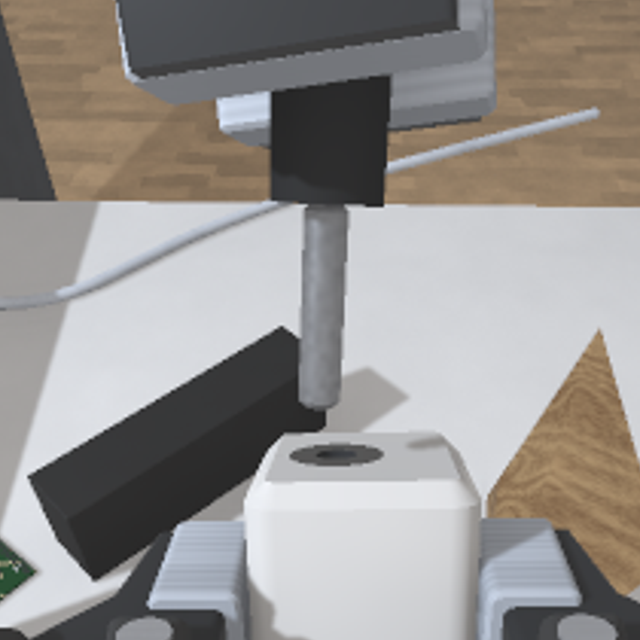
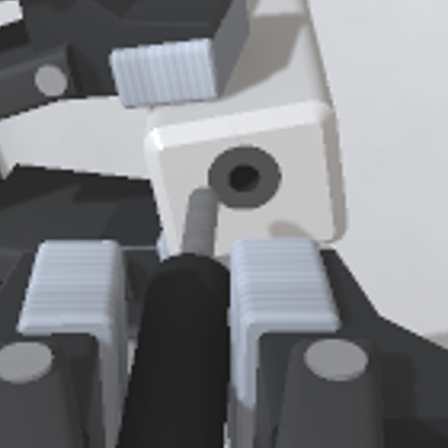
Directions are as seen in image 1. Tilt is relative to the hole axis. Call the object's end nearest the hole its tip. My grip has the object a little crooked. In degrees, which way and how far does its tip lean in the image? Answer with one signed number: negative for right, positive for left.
4°
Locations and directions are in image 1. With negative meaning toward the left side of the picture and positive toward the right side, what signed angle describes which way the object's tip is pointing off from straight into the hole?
-4°
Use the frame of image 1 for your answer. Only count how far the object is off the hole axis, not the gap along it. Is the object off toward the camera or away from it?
toward
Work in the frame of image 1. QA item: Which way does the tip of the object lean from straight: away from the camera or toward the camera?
The tip leans 4° away from the camera.
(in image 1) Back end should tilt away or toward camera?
away
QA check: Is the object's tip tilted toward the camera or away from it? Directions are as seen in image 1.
The tip is tilted 4° away from the camera.
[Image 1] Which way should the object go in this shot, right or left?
It should go right.
